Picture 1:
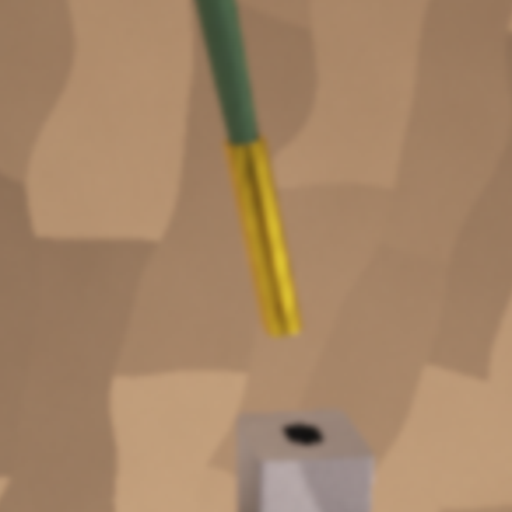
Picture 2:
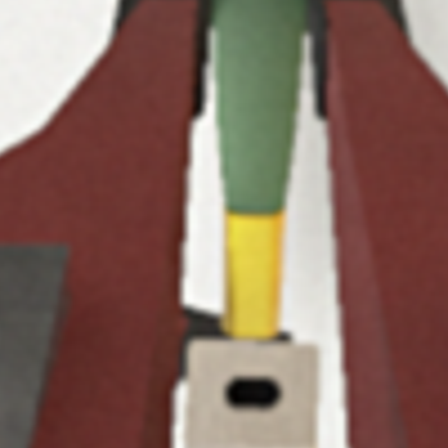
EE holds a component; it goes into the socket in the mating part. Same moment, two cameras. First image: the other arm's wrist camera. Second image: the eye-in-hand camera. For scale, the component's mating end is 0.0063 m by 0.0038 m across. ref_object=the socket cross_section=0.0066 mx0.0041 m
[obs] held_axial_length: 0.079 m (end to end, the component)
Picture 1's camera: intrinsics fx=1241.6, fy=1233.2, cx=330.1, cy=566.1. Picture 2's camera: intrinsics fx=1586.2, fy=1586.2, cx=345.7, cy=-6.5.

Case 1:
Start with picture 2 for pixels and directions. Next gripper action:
Swing the component's back end 13° closer to the camera, pivoting on its leading end. Twist it 2° clockwise, as seen from its back end. Shift the component 3 mm closer to the camera. Then slide it straight in.
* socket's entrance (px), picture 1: x=303, y=434
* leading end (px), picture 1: x=282, y=327
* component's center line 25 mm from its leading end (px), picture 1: x=230, y=76
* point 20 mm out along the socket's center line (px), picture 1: x=308, y=249
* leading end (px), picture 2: x=251, y=324
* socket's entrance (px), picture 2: x=252, y=393
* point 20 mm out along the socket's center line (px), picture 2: x=251, y=313
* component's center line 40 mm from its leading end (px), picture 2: x=258, y=46
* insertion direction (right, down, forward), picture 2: [-0.04, 0.61, 0.80]
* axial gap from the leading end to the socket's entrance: 12 mm
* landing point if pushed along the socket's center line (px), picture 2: x=252, y=371
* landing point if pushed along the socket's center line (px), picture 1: x=280, y=435
